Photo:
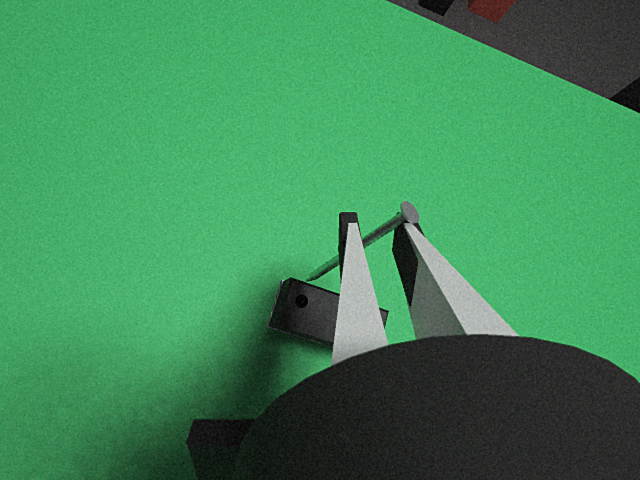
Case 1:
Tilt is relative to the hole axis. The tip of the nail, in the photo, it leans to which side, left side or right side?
left
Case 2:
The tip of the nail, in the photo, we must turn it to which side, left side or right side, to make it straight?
right
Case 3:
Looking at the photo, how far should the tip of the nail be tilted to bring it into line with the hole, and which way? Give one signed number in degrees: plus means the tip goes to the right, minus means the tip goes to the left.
23°
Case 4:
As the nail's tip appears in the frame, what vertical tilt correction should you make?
Tip tilted up
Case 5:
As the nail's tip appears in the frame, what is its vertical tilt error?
Tip tilted down
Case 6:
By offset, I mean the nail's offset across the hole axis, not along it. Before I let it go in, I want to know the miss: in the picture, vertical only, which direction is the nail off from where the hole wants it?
Up
